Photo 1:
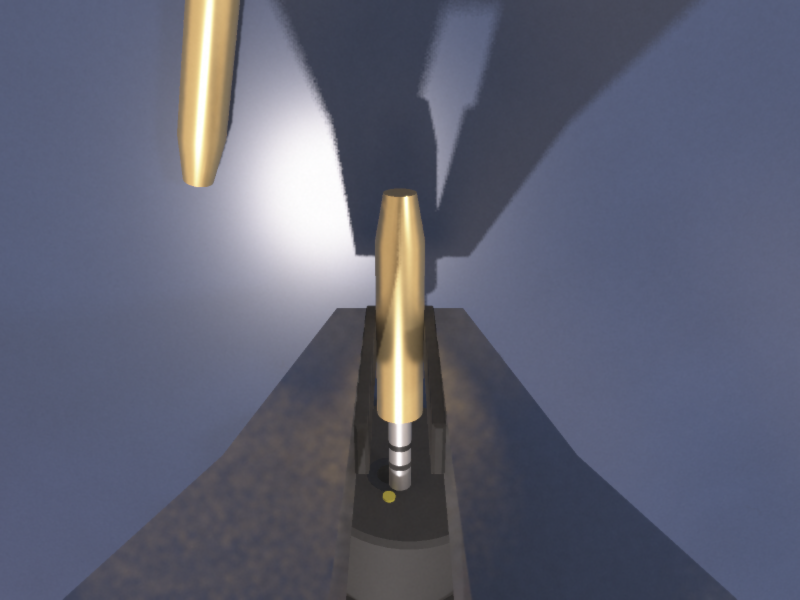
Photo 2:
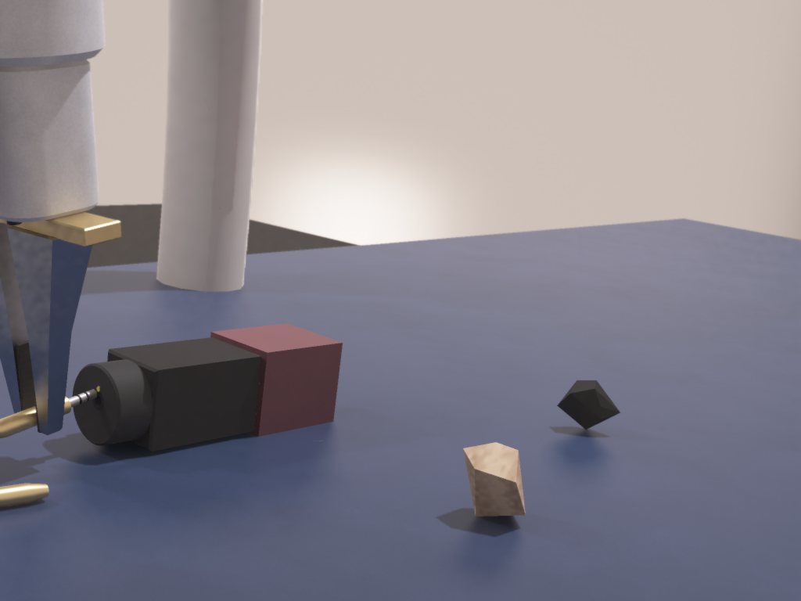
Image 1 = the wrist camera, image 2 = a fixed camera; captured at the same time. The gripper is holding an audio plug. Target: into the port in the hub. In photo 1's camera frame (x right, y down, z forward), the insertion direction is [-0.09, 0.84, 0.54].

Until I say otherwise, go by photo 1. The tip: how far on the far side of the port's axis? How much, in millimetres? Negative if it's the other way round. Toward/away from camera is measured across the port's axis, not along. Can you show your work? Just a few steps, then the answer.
Photo 1: tip at [399, 486], port at [389, 474]
Photo 2: tip at [95, 393], port at [98, 400]
Let g be the gap along the axis, d the offset away from photo 1's camera, and s the offset to the right in photo 1
s ≈ 1.9 mm
In photo 1 it looks -1.6 mm out along the axis: 0.69 g + 0.72 d - 0.01 s = -1.6
In photo 2 it looks -3.1 mm across the axis (down is positive): 0.9 d - 0.43 s = -3.1
Solving: g = 0.4 mm, d = -2.5 mm
Answer: -2.5
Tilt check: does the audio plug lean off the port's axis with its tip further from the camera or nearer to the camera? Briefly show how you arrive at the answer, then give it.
Tip at [399, 486]
30 mm back along its center line: [399, 314]
If it were straight, that would be at [419, 333]
The difference has a component of 19.5 px further from the camera
At about 4.05 px/mm, that's 19.5 / 4.05 = 4.8 mm
Its back end leans asin(4.8 / 30) = 9° that way, so its tip points nearer to the camera
Answer: Nearer
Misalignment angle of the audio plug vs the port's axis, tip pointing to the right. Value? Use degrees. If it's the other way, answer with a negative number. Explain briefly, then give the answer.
Tip at [399, 486]
30 mm back along its center line: [399, 314]
If it were straight, that would be at [419, 333]
The difference has a component of 21.4 px to the left
At about 7.14 px/mm, that's 21.4 / 7.14 = 3.0 mm
Its back end leans asin(3.0 / 30) = 6° that way, so its tip points to the right
Answer: 6
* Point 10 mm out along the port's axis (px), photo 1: [394, 429]
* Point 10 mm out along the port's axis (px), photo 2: [75, 404]
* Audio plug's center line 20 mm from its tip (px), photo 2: [52, 409]
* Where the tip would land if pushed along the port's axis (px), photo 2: [96, 393]
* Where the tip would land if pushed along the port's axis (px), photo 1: [399, 487]
